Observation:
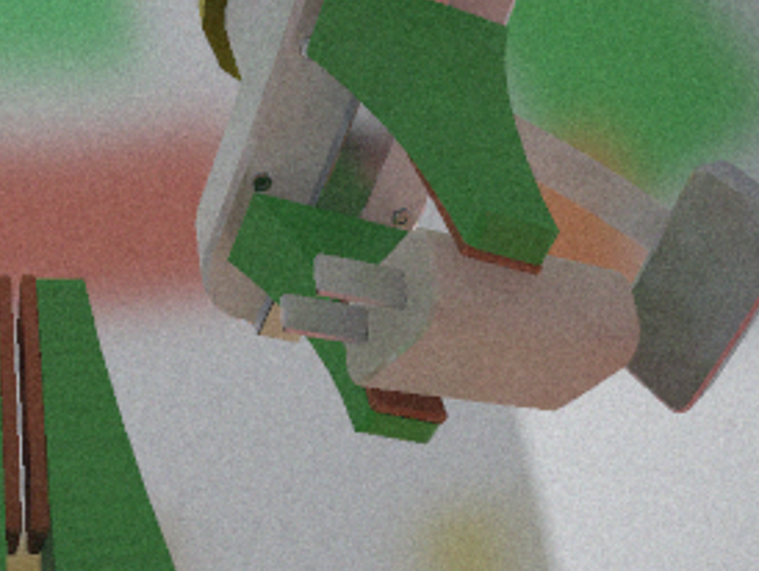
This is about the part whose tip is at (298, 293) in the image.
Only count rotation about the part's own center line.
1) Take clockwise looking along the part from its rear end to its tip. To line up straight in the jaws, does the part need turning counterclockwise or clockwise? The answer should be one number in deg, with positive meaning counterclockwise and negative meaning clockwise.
-24

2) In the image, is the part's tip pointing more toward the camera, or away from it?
Toward
